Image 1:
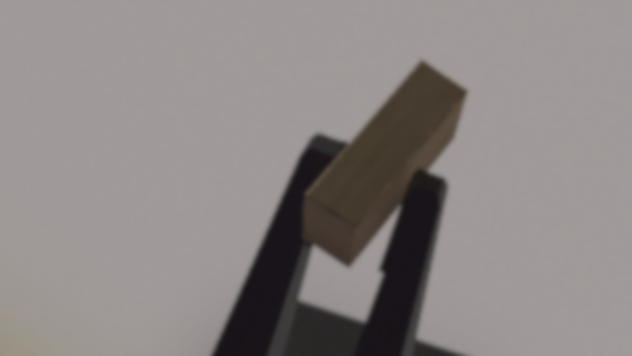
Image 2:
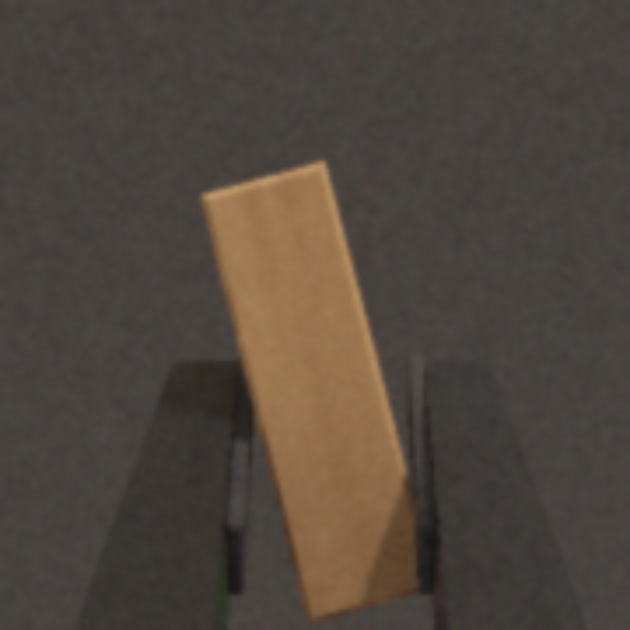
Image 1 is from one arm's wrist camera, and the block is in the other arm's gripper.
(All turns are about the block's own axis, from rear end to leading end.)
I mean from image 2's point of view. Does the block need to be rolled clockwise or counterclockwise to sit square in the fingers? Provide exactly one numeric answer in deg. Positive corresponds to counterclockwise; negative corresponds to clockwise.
-15
